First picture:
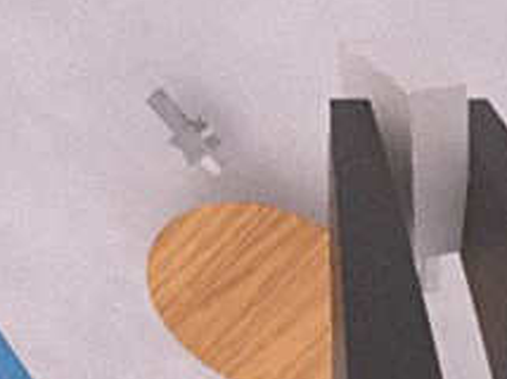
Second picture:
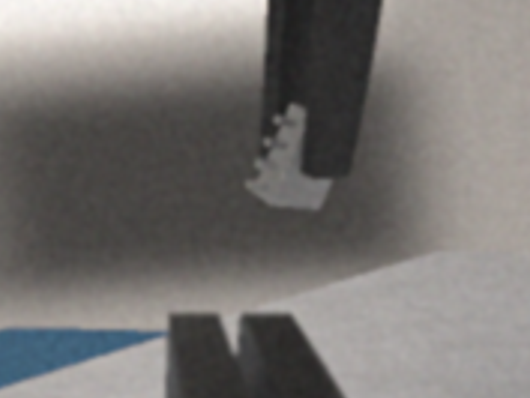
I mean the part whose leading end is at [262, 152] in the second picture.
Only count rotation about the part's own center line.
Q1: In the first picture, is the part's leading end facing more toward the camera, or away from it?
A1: Away
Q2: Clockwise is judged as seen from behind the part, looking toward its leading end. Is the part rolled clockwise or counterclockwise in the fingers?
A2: Counterclockwise
